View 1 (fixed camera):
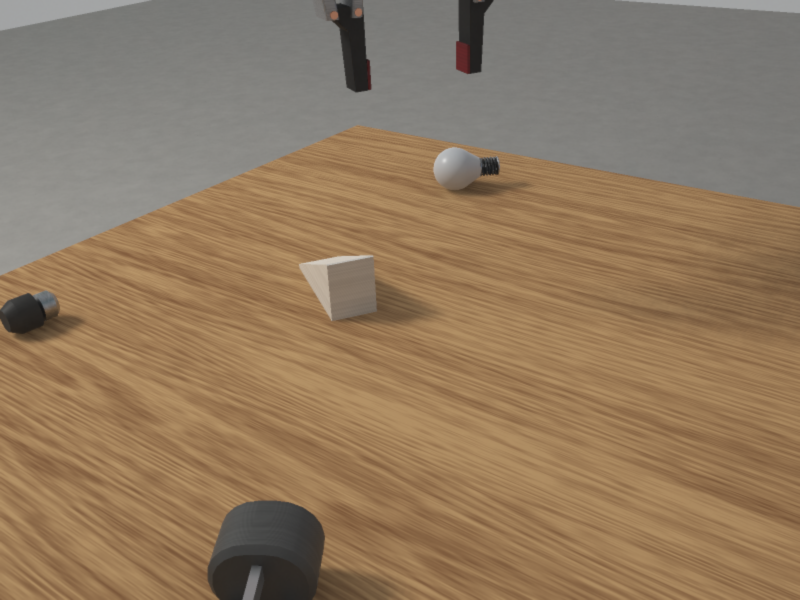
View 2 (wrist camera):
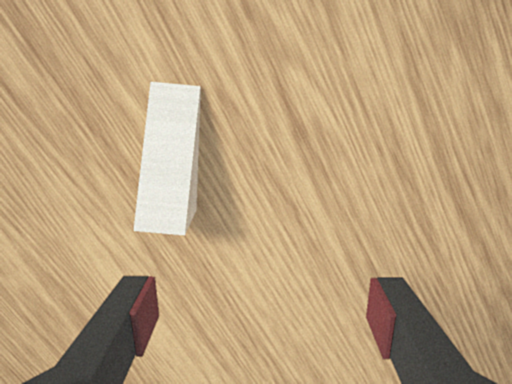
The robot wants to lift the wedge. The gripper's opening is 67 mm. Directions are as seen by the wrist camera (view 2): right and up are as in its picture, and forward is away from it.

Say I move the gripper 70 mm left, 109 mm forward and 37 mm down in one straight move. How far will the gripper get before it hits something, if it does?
All the way

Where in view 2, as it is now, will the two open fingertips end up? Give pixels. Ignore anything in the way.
[93, 303] and [200, 304]
